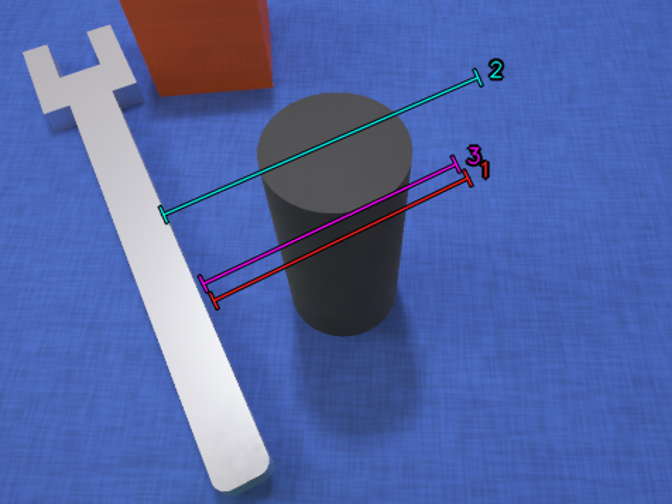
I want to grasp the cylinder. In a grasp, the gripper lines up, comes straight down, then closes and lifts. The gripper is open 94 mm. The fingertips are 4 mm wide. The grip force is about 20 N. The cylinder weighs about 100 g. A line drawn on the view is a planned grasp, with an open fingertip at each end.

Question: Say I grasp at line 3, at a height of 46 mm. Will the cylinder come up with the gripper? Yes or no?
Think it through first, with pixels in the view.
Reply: Open fingertips: [203, 283] and [455, 164]
Way in: clear.
The fingers overlap it by 35 mm from their tips.
Width at the pads: 41 mm
Once gripped, the pads press on it head-on.
Weight: about 100 g
Center of mass: [340, 232], 1 mm horizontally from the middle of where it's gripped
The pads can hold that.
Answer: Yes
